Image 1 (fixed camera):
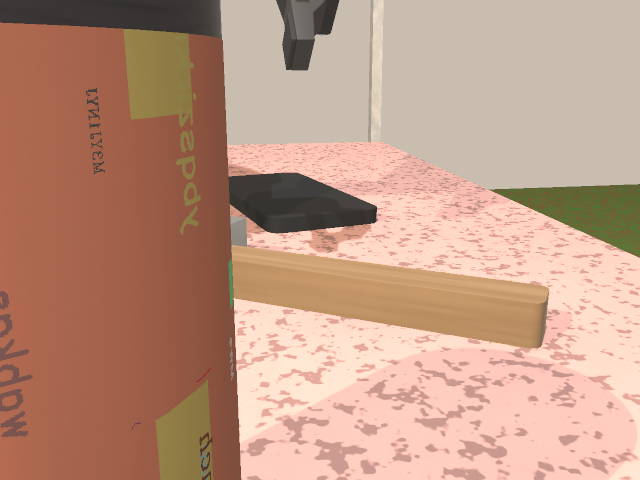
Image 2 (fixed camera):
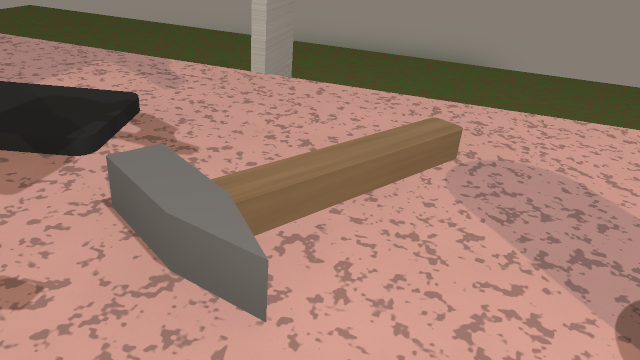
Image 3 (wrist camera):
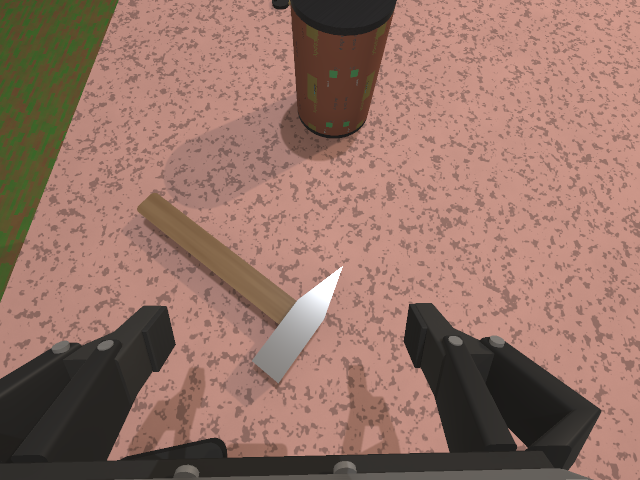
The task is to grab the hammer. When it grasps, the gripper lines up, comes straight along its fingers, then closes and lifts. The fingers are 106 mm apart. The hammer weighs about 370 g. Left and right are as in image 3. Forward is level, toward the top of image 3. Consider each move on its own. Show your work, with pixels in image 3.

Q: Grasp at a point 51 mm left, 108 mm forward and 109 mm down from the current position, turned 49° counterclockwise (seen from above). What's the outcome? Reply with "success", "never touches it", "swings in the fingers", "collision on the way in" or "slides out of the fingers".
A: Open fingertips: (205, 247) and (286, 168)
Their height above the table: -3 mm
Way in: a finger hits the hammer at (214, 273).
Answer: collision on the way in

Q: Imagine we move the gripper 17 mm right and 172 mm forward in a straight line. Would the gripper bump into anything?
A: Path of the gripper's tip: (290, 324) to (325, 44)
Height above the table: 107 mm to 107 mm
Nothing is in the way.
Answer: No
